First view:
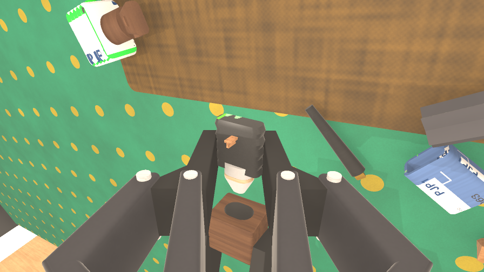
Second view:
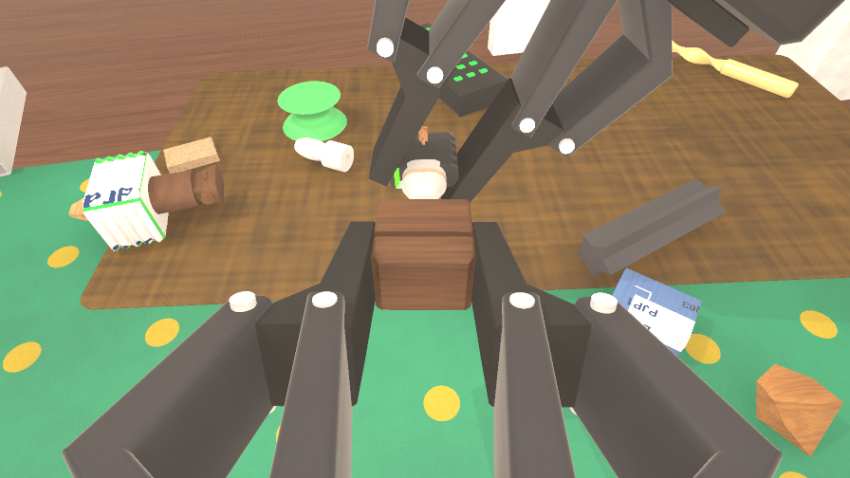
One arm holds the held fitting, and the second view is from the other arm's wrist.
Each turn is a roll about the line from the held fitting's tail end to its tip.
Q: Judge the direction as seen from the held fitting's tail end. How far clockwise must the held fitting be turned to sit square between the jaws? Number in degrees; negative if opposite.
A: -32
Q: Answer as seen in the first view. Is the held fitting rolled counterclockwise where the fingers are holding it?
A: No
